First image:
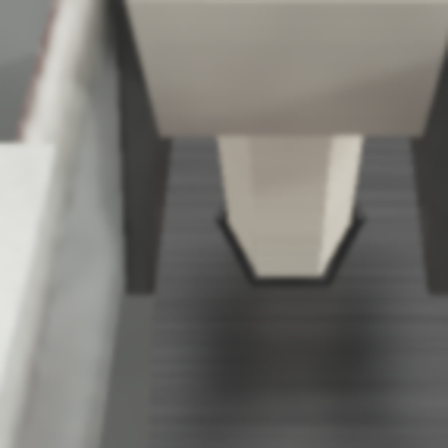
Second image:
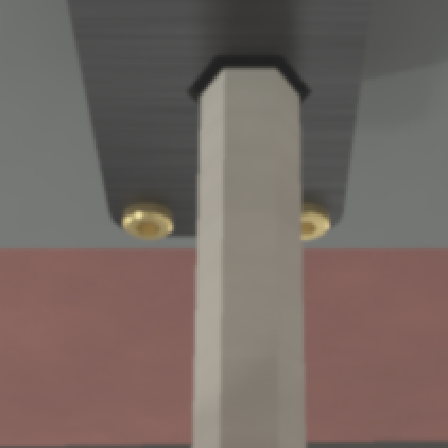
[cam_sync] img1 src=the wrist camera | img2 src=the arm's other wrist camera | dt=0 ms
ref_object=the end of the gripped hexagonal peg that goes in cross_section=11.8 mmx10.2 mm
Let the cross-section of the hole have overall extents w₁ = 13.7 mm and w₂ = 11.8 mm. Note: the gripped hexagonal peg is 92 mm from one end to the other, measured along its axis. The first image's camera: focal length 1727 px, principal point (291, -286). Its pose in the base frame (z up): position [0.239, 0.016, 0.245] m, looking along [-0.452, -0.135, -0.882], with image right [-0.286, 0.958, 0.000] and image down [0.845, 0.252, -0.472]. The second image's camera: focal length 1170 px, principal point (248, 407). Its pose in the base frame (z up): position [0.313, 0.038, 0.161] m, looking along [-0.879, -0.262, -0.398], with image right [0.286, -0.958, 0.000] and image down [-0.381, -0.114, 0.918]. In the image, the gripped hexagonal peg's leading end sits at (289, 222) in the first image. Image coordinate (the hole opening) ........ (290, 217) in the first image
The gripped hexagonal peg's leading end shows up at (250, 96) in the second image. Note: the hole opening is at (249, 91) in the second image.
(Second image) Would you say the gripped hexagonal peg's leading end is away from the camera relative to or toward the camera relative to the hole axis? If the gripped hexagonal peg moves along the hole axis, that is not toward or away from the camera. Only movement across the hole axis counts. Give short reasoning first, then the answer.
Tip at (250, 96), hole at (249, 91)
Gap along the axis ≈ 1.3 mm
Pushed straight in, it lands at (250, 87)
Its miss has a component of 4.0 px toward the camera
Scale that way ≈ 5.39 px/mm
Offset = 4.0 / 5.39 = 0.7 mm
So: Toward
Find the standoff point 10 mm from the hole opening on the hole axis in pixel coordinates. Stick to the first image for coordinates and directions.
(290, 195)
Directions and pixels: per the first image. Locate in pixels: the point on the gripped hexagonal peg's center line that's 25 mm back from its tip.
(289, 160)
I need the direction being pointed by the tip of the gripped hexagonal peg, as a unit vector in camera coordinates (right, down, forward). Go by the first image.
[0.00, 0.47, 0.88]
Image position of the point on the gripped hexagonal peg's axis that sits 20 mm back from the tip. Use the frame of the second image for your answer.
(249, 241)
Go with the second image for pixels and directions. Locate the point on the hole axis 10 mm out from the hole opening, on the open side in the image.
(249, 161)
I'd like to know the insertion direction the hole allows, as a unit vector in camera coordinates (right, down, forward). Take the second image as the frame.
[0.00, -0.92, 0.40]
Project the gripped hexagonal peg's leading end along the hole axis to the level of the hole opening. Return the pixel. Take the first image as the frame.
(289, 225)
